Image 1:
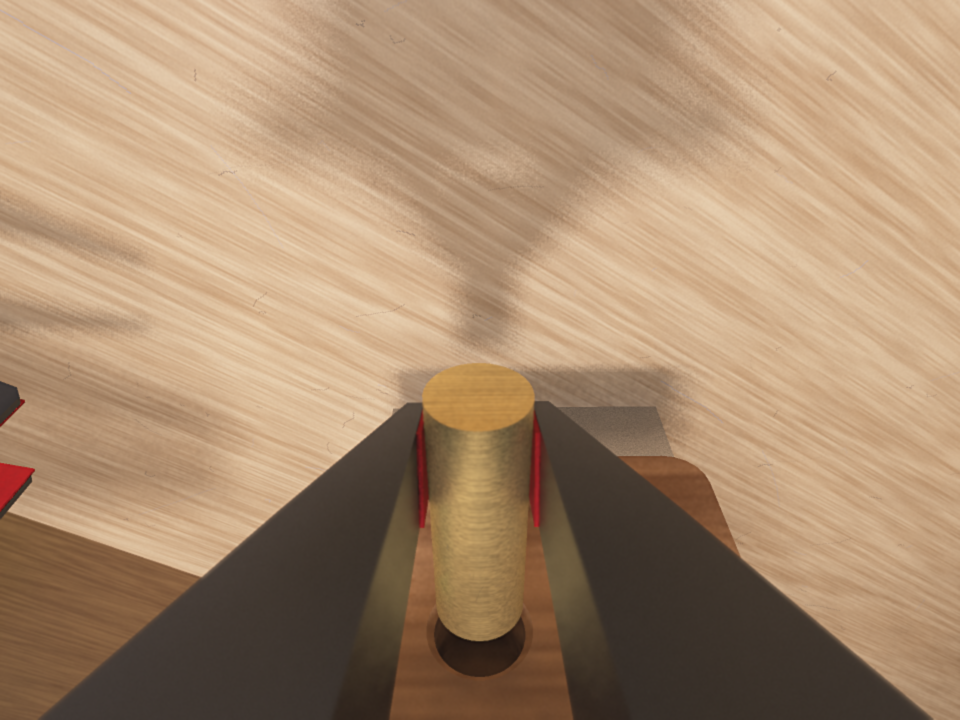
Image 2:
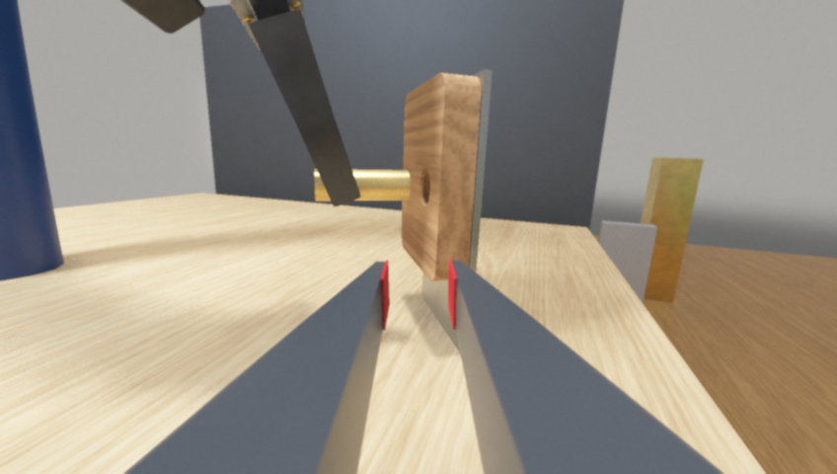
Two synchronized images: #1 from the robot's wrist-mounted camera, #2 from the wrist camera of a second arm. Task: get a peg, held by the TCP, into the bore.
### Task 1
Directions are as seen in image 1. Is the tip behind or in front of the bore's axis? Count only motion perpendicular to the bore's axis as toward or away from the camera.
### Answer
In front
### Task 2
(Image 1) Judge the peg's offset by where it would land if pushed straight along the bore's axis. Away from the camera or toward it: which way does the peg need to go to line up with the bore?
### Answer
away
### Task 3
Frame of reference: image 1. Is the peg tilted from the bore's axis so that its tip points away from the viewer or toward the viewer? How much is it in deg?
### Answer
1 degree toward
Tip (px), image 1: [479, 600]
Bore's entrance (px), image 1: [479, 628]
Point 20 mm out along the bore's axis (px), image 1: [479, 565]
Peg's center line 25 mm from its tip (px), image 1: [479, 511]
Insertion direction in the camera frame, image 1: [0.01, 0.82, 0.57]
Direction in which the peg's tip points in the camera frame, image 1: [0.01, 0.83, 0.56]
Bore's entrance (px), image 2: [424, 187]
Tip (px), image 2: [406, 185]
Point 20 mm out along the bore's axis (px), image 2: [390, 186]
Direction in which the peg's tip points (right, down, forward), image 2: [0.97, -0.03, 0.25]
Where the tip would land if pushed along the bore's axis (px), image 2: [424, 185]
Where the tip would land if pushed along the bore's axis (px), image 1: [479, 632]
